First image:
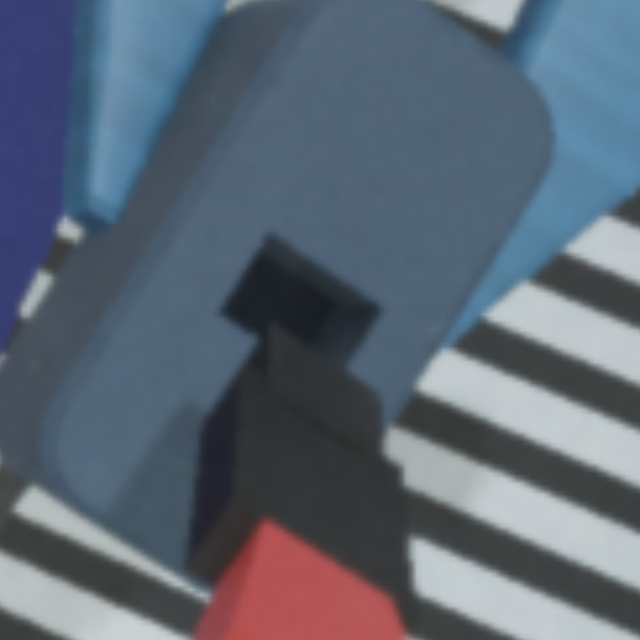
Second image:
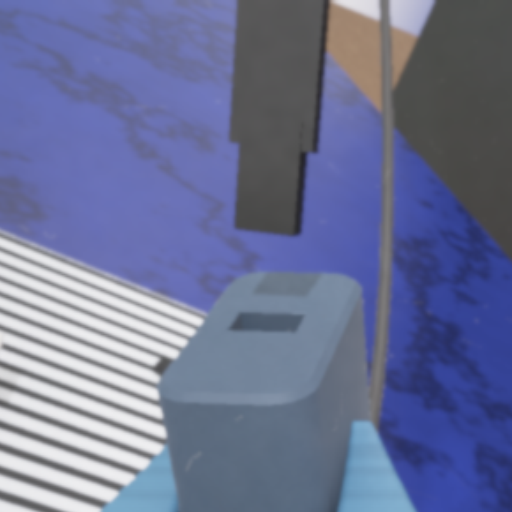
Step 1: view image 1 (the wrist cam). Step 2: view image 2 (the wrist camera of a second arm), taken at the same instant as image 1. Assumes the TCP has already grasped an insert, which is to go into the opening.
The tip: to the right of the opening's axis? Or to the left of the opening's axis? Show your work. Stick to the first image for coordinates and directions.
Tip at (303, 388), opening at (301, 311)
Gap along the axis ≈ 9.2 mm
Pushed straight in, it lands at (259, 375)
Its miss has a component of 41.7 px to the left
Scale that way ≈ 17.89 px/mm
Offset = 41.7 / 17.89 = 2.3 mm
Answer: left

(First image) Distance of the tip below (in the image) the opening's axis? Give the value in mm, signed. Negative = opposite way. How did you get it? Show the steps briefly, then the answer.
Tip at (303, 388), opening at (301, 311)
Gap along the axis ≈ 9.2 mm
Pushed straight in, it lands at (259, 375)
Its miss has a component of 63.8 px toward the bottom of the picture
Scale that way ≈ 18.59 px/mm
Offset = 63.8 / 18.59 = 3.4 mm
Answer: 3.4

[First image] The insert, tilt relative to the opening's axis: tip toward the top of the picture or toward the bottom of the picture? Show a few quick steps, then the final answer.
Tip at (303, 388)
30 mm back along its center line: (302, 596)
If it were straight, that would be at (491, 445)
The difference has a component of 150.7 px toward the bottom of the picture
At about 24.51 px/mm, that's 150.7 / 24.51 = 6.1 mm
Its tail end leans asin(6.1 / 30) = 12° that way, so its tip points toward the top of the picture
Answer: up

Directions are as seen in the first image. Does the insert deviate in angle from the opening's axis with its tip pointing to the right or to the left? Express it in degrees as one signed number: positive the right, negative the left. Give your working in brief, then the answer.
Tip at (303, 388)
30 mm back along its center line: (302, 596)
If it were straight, that would be at (491, 445)
The difference has a component of 177.5 px to the left
At about 23.47 px/mm, that's 177.5 / 23.47 = 7.6 mm
Its tail end leans asin(7.6 / 30) = 15° that way, so its tip points to the right
Answer: 15
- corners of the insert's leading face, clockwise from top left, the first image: (270, 319), (380, 391), (334, 457), (225, 386)
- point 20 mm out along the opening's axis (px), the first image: (409, 332)
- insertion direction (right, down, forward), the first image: [-0.26, -0.08, 0.96]
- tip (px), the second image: (268, 232)
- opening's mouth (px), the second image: (267, 321)
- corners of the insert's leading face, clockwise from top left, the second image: (233, 229), (243, 228), (301, 235), (293, 236)
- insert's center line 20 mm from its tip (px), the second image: (281, 48)
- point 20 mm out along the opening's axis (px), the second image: (245, 147)
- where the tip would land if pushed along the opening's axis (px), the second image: (276, 306)

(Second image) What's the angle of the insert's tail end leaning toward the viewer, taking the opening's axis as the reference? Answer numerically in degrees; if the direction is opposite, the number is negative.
-16

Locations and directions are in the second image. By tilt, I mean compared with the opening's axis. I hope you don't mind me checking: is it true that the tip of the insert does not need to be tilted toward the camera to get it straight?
Yes

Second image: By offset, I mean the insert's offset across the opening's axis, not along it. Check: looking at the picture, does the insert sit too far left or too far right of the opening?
Too far right

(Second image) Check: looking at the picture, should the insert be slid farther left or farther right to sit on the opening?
Farther left
